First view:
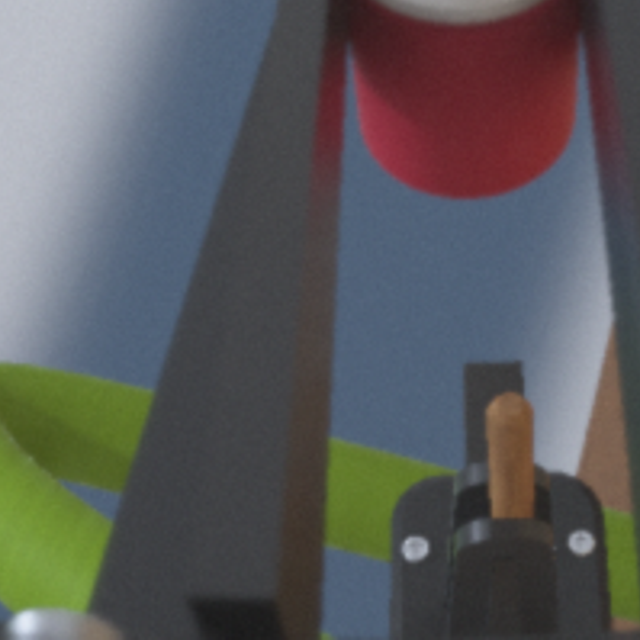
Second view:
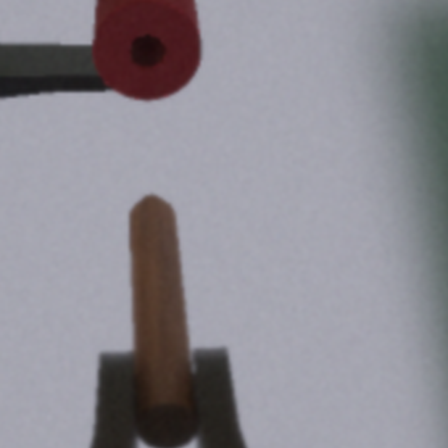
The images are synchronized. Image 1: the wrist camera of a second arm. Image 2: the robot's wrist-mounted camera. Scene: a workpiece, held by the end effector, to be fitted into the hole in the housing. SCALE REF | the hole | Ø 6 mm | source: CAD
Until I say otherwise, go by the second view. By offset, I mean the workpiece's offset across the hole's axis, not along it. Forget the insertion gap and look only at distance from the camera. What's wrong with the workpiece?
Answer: Too close to the camera.

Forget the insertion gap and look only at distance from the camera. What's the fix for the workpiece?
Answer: Move it away from the camera.

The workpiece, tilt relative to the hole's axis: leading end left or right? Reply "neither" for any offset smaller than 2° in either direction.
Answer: neither

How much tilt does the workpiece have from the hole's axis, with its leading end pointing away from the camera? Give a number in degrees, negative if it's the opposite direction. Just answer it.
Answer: 1

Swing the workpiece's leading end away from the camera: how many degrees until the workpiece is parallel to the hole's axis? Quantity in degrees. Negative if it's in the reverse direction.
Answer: -1

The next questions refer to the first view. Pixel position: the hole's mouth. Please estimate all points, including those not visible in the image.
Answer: [467, 112]

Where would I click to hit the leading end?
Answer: [510, 403]

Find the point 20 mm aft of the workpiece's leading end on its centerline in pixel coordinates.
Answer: [511, 463]

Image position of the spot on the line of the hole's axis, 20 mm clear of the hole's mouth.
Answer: [471, 232]

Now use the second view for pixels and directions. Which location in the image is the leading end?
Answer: [151, 205]

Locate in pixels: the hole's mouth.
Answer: [147, 51]

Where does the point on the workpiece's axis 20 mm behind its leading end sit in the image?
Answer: [157, 292]

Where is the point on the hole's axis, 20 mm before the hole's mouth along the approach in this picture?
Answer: [149, 100]

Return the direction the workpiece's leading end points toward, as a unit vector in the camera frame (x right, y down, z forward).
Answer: [-0.04, -0.49, 0.87]

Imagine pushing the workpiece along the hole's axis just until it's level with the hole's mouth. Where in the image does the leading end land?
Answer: [145, 29]

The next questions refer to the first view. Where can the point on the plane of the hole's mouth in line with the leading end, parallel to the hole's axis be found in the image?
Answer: [514, 111]
